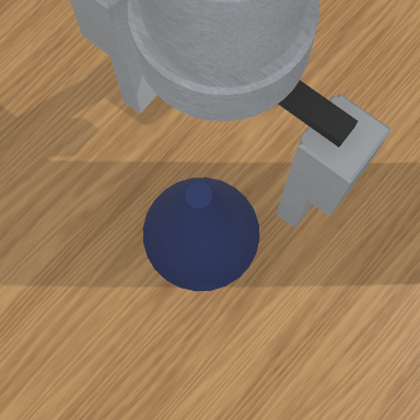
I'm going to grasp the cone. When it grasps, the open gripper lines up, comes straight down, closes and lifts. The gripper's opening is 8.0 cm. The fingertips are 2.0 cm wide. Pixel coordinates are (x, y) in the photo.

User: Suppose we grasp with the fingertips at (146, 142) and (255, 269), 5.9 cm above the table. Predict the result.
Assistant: It's held firmly, and lifts cleanly.
